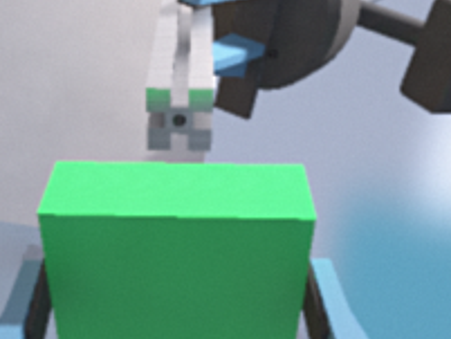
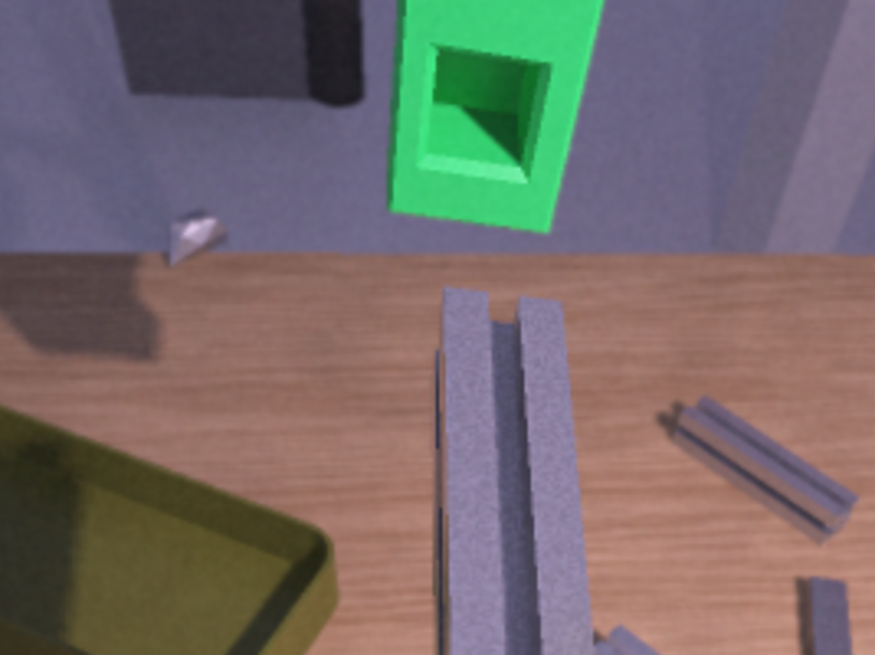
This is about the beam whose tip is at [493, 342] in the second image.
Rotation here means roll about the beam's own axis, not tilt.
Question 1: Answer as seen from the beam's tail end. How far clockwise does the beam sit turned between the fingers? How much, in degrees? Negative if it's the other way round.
11

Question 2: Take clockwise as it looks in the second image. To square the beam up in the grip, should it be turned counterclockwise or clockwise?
Counterclockwise
